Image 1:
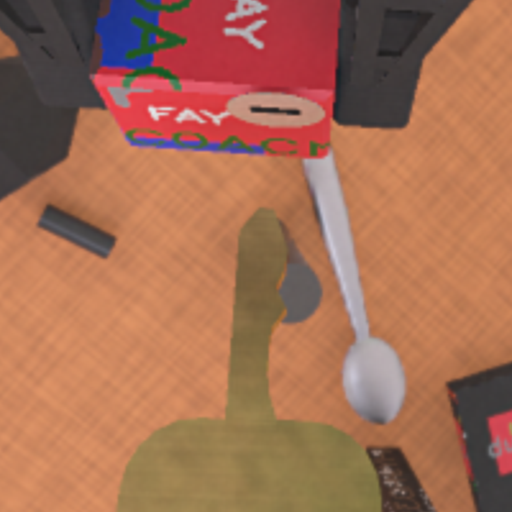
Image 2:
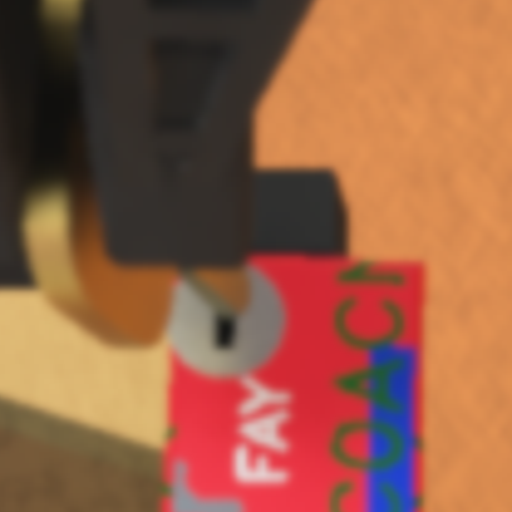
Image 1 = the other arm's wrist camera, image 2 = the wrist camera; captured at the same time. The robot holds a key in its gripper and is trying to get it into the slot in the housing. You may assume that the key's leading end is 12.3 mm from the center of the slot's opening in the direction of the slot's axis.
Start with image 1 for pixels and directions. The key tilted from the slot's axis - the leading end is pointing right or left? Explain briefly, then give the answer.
Leading end at (266, 212)
30 mm back along its center line: (251, 476)
If it were straight, that would be at (242, 485)
The difference has a component of 8.0 px right
At about 9.68 px/mm, that's 8.0 / 9.68 = 0.8 mm
Its back end leans asin(0.8 / 30) = 2° that way, so its leading end points left
Answer: Left
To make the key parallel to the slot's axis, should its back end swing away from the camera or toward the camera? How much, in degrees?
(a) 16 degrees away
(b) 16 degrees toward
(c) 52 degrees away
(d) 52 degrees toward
a
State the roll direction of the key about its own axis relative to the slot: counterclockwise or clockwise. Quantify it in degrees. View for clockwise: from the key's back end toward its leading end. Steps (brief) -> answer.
Across its leading end, its midline runs from (258, 211) to (274, 212)
Matched to the slot, that would run from (258, 211) to (274, 212)
So it's rolled about 0°
Answer: 0 degrees
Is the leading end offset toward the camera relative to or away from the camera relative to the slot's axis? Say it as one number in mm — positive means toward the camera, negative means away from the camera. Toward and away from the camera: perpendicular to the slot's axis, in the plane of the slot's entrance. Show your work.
Leading end at (266, 212), slot at (275, 110)
Gap along the axis ≈ 12.3 mm
Pushed straight in, it lands at (275, 114)
Its miss has a component of 4.0 px away from the camera
Scale that way ≈ 2.73 px/mm
Offset = 4.0 / 2.73 = 1.5 mm
Answer: -1.5
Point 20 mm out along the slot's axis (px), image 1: (261, 275)
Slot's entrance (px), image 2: (225, 318)
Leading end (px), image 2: (241, 293)
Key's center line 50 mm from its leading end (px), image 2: (52, 103)
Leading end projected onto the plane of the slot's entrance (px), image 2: (239, 320)
